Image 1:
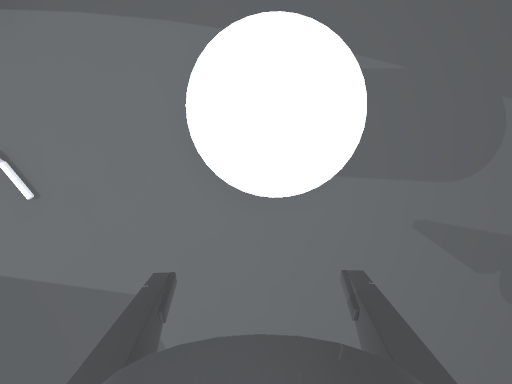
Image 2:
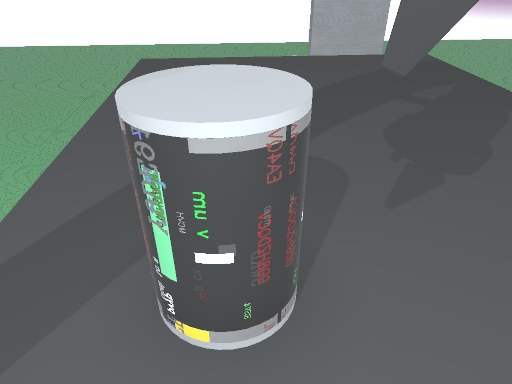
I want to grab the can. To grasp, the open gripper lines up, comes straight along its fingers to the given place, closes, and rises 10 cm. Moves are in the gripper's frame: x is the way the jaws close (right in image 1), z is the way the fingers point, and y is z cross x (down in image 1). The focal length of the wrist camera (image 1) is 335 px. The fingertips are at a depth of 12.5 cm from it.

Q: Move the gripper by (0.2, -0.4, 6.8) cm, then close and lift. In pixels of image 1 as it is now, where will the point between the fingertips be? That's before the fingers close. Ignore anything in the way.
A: (260, 182)

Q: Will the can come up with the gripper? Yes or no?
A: No

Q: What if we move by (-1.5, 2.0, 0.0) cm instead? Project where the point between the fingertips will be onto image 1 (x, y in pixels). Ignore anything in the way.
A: (221, 313)

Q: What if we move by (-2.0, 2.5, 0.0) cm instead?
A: (209, 322)

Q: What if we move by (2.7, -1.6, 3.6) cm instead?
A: (317, 191)

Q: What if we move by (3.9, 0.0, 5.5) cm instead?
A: (333, 199)

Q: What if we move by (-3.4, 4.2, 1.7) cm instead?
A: (187, 317)

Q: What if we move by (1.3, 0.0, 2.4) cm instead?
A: (287, 237)
